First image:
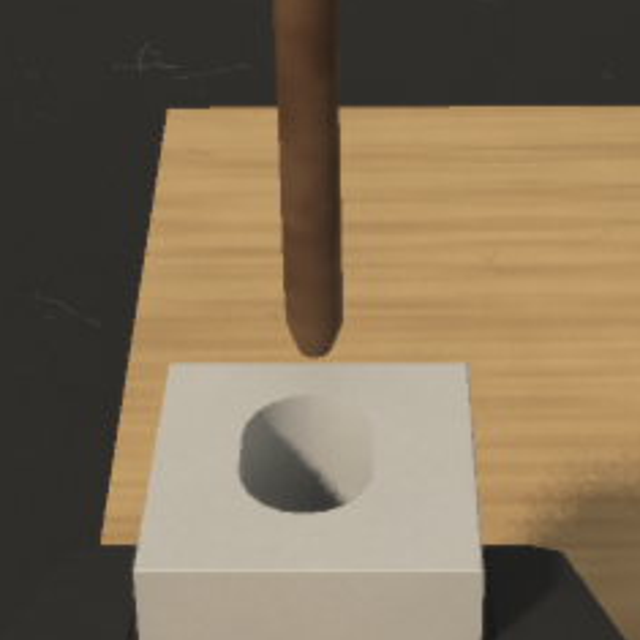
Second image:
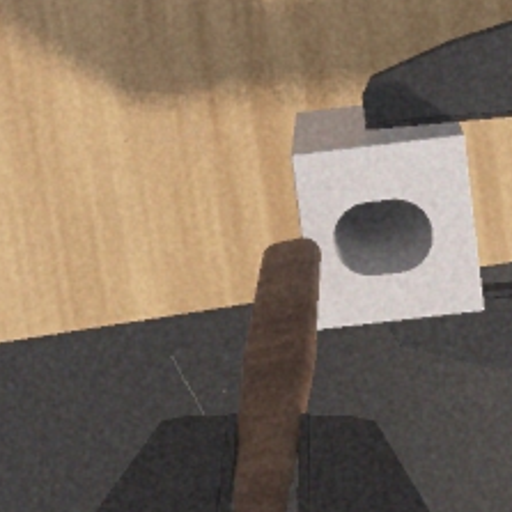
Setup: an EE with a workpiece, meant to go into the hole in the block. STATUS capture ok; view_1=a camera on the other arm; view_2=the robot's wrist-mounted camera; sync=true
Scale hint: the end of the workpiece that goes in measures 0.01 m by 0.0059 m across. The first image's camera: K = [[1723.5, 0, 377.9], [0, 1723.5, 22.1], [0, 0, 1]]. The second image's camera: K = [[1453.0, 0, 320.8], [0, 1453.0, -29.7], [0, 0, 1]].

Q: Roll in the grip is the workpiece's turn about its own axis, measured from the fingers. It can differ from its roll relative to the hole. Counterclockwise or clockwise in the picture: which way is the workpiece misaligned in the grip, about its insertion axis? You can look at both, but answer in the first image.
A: counterclockwise
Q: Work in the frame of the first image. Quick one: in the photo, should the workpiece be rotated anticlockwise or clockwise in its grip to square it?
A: It should be rotated clockwise in its grip.
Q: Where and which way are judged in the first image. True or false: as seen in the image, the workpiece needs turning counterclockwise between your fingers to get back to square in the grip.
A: False
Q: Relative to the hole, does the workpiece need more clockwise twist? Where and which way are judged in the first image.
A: Yes.
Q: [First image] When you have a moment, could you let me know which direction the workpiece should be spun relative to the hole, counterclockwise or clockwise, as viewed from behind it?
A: Clockwise
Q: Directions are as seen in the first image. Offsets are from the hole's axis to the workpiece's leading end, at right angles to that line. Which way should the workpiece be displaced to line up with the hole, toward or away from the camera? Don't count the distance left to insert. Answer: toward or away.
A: toward
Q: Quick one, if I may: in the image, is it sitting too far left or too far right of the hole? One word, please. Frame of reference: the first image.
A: right
